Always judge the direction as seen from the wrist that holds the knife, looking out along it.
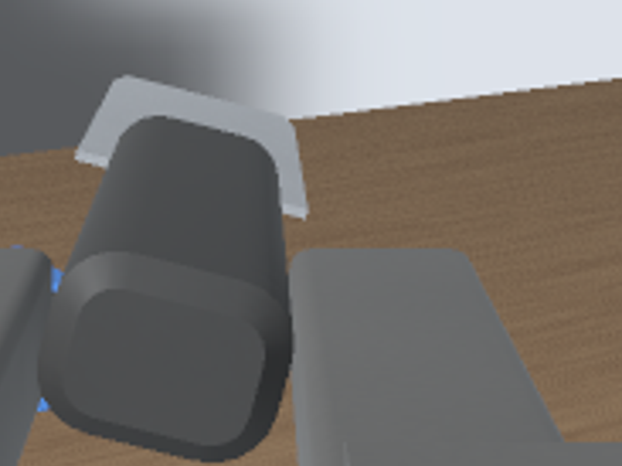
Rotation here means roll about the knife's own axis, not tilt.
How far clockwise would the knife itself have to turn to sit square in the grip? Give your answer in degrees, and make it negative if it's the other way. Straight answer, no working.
-15
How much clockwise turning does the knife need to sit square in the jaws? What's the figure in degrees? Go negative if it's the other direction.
-15
